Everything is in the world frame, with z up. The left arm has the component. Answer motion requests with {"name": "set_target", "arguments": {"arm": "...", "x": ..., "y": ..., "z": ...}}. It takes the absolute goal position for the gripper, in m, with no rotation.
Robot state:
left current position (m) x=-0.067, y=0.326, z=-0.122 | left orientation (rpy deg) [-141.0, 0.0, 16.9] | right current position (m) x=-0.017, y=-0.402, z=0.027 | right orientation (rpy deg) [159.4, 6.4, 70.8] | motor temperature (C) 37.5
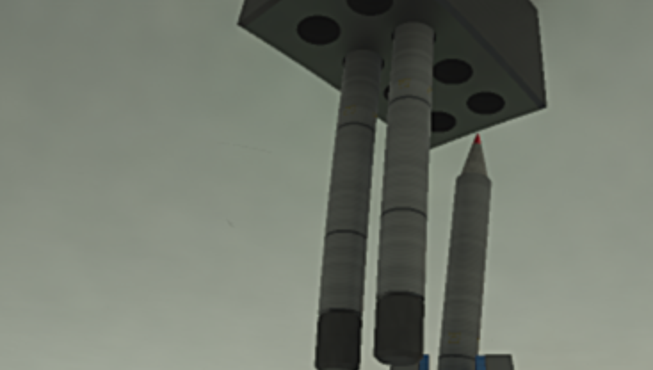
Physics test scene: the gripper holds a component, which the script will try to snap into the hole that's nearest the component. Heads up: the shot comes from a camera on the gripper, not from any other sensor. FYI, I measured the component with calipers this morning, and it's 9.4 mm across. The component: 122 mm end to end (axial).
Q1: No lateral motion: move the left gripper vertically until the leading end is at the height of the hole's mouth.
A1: {"name": "set_target", "arguments": {"arm": "left", "x": -0.067, "y": 0.326, "z": -0.131}}

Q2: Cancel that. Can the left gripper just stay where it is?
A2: {"name": "set_target", "arguments": {"arm": "left", "x": -0.067, "y": 0.326, "z": -0.122}}
